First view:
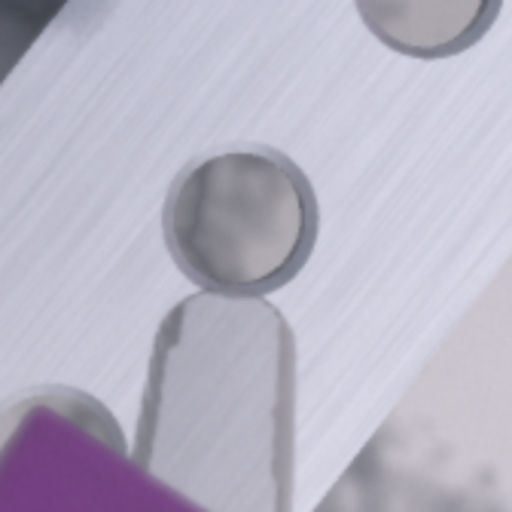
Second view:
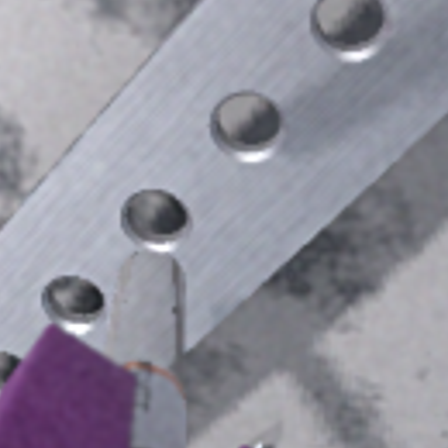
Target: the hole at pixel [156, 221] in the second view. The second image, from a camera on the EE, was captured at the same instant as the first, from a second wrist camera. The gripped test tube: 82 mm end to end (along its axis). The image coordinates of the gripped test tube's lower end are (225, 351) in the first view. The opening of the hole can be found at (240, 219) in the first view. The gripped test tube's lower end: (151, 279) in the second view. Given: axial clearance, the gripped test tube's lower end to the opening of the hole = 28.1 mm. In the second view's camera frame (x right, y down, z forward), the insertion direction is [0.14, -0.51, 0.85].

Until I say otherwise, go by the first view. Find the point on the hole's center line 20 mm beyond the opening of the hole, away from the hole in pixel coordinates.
(270, 233)

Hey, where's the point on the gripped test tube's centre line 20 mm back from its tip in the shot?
(211, 470)

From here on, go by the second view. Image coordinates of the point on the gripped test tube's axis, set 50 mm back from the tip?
(137, 441)

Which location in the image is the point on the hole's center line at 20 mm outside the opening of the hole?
(135, 288)

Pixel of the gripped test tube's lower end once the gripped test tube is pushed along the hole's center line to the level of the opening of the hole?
(179, 184)

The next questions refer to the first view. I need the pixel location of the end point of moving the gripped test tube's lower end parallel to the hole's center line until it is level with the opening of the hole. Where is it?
(190, 315)

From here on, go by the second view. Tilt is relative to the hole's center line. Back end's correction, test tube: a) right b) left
b

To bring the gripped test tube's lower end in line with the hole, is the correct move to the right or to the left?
Left

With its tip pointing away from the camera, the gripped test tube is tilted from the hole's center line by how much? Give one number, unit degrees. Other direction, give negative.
16

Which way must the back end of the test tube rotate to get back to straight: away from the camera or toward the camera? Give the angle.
Away from the camera, 16°

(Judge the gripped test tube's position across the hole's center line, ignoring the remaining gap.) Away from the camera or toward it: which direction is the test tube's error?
Toward the camera.

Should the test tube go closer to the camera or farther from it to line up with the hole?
Farther

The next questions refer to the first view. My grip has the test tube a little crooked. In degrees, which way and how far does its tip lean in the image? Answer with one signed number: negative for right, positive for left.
-8°

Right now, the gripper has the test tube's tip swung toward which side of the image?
Right
